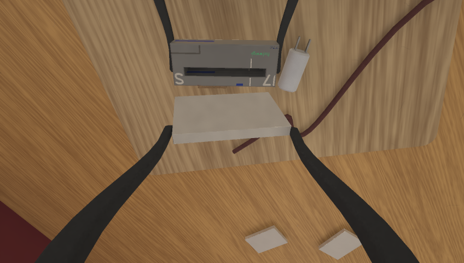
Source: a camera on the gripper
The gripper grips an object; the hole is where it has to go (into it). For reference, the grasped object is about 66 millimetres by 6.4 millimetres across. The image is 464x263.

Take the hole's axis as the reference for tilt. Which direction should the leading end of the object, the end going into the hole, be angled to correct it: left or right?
right

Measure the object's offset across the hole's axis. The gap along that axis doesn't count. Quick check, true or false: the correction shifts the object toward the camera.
True

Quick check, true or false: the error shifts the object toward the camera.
False
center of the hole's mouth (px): [224, 72]
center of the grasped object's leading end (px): [222, 98]
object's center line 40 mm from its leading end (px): [231, 128]
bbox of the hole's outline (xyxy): [183, 67, 266, 77]
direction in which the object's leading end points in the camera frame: [-0.16, -0.54, 0.82]
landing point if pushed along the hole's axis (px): [224, 82]
